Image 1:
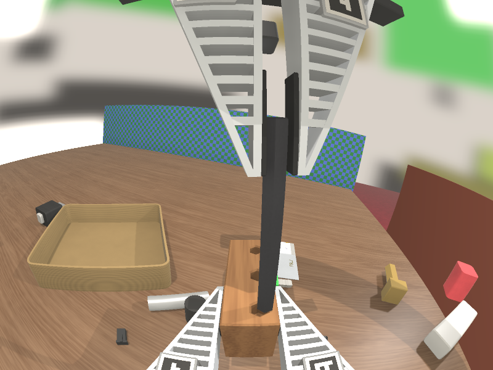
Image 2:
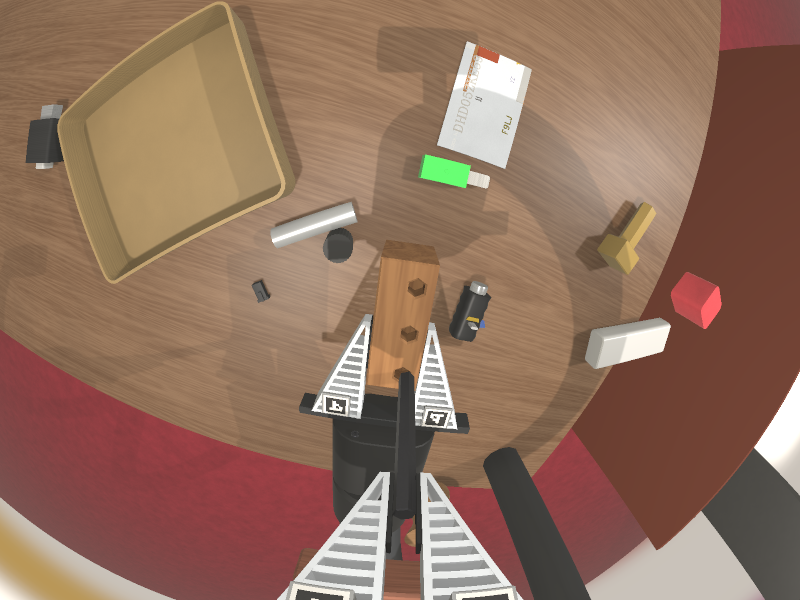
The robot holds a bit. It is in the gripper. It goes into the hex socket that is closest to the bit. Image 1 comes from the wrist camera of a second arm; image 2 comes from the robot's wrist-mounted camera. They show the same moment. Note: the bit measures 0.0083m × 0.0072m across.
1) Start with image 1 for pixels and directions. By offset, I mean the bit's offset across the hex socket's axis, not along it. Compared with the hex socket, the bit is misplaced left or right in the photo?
Right
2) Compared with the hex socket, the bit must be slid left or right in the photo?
Left
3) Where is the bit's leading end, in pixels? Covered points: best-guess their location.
[265, 306]
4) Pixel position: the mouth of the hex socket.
[259, 308]
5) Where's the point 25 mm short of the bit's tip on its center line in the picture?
[268, 269]
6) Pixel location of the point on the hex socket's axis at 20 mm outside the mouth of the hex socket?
[261, 280]
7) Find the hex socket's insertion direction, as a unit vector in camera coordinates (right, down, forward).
[0.00, 0.95, 0.32]
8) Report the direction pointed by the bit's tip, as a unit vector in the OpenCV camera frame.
[0.00, 0.95, 0.32]
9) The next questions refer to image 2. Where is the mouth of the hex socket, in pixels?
[401, 375]
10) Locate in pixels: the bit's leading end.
[406, 377]
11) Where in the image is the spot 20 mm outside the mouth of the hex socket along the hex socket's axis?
[400, 399]
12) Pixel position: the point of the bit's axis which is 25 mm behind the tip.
[406, 408]
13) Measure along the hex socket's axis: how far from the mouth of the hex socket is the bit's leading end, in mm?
1.1 mm
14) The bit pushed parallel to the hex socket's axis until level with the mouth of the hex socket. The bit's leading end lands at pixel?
[406, 376]
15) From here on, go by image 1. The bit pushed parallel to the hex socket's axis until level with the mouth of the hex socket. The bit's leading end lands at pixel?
[265, 308]
